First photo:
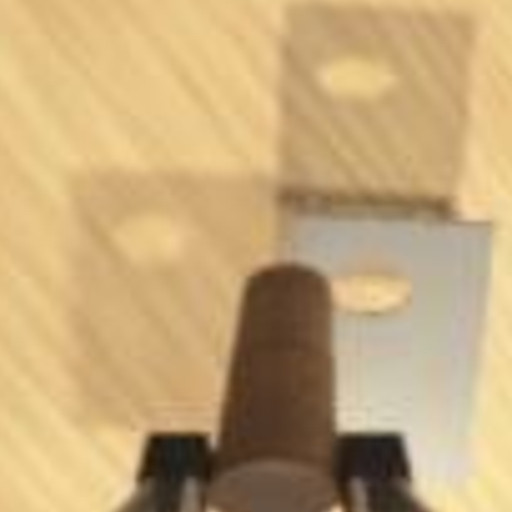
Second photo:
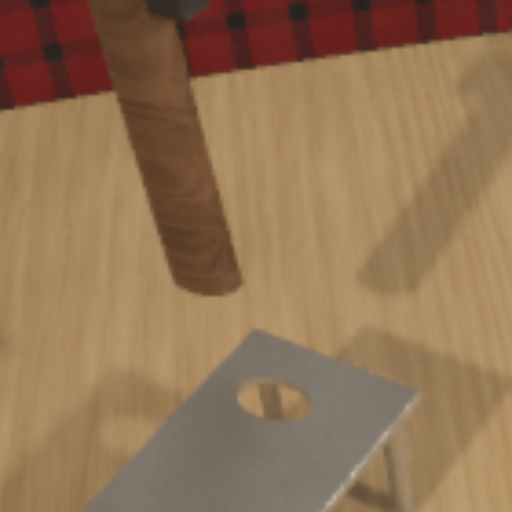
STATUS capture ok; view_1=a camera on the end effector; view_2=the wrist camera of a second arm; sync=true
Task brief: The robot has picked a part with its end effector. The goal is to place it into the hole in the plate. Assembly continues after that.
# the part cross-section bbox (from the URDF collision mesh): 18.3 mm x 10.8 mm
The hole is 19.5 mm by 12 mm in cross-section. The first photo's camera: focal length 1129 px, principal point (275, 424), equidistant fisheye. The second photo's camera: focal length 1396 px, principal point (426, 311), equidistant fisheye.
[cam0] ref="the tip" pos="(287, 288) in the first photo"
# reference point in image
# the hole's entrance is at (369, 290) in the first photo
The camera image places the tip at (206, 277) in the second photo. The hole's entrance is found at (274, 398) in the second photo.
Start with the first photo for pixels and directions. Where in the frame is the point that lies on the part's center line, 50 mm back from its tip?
(280, 387)
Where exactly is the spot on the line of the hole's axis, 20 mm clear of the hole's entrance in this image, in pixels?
(377, 319)
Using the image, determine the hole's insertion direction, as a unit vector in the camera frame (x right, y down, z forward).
[0.00, -0.42, 0.91]
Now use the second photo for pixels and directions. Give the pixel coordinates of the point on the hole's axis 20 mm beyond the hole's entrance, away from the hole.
(259, 333)
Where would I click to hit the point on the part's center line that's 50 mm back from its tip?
(152, 89)
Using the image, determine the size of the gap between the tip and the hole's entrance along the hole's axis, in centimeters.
2.26 cm
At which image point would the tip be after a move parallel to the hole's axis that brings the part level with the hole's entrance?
(224, 351)
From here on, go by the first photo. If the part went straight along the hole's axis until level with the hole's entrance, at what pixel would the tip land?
(286, 257)
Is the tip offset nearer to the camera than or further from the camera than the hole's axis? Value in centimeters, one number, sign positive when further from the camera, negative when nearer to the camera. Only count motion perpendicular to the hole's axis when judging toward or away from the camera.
-1.06
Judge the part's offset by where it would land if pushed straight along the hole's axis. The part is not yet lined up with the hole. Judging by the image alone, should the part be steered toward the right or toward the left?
Toward the right
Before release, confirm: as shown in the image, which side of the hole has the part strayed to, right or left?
Left
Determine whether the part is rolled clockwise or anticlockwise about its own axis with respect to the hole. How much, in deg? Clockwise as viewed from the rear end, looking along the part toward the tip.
Anticlockwise, 2°
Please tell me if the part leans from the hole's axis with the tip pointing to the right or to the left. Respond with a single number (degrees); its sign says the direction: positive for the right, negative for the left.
2
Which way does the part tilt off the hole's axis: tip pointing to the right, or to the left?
Right
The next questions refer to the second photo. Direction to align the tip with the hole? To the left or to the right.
Right
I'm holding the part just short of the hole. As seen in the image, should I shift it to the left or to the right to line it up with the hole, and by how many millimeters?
To the right, 8.5 mm
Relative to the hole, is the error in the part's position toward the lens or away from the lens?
Away from the lens
